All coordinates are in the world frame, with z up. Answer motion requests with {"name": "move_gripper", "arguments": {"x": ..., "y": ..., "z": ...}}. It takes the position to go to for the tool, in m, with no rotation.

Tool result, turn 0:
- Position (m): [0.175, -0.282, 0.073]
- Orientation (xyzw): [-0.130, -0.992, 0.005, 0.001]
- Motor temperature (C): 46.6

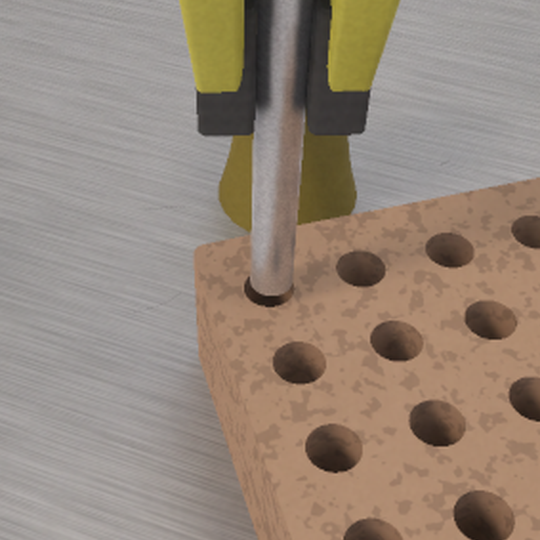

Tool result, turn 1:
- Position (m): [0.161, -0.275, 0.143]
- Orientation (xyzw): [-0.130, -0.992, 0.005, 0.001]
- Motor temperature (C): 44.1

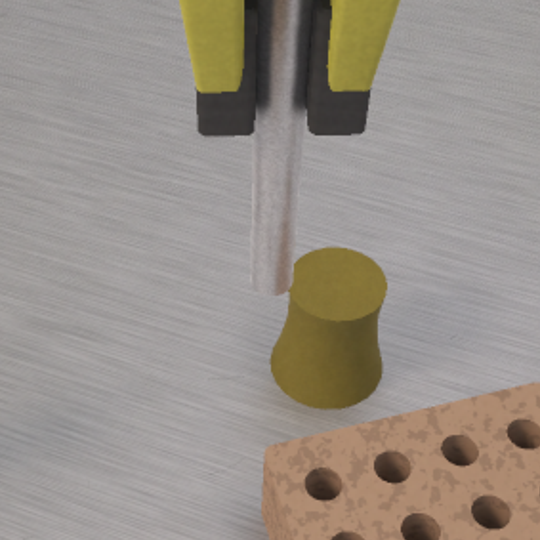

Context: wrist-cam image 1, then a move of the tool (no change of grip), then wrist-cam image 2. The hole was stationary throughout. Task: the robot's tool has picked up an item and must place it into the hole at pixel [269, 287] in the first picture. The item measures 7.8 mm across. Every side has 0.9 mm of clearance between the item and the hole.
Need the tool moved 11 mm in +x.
{"name": "move_gripper", "arguments": {"x": 0.172, "y": -0.275, "z": 0.143}}
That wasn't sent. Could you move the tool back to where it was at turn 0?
{"name": "move_gripper", "arguments": {"x": 0.175, "y": -0.282, "z": 0.073}}
